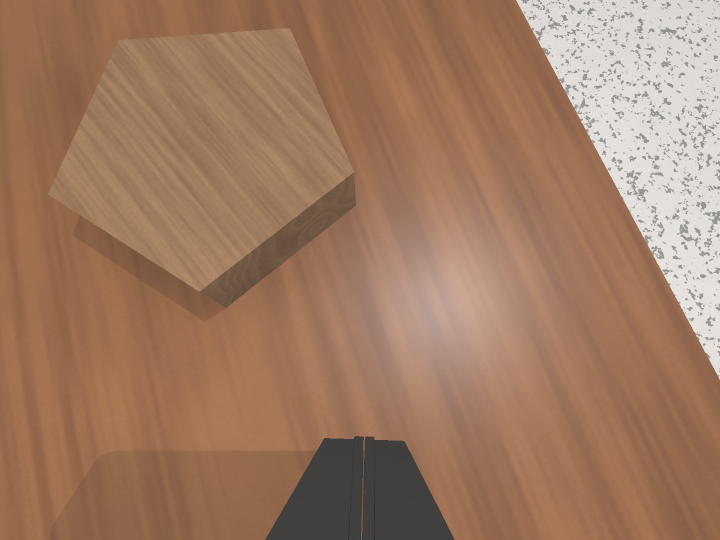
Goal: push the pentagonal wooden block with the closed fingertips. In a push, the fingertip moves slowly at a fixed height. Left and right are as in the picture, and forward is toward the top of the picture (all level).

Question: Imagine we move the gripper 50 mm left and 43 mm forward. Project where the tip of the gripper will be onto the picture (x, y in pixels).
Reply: [151, 268]

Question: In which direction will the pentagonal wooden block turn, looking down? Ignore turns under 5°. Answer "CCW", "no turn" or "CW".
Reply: CW

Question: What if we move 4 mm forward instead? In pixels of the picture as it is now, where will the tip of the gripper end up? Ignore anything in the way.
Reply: [363, 447]

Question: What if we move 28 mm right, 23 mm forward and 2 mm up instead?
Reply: [494, 355]

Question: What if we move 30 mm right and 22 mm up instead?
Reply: [550, 490]

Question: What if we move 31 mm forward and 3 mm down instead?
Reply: [363, 323]

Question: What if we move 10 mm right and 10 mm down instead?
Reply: [407, 460]
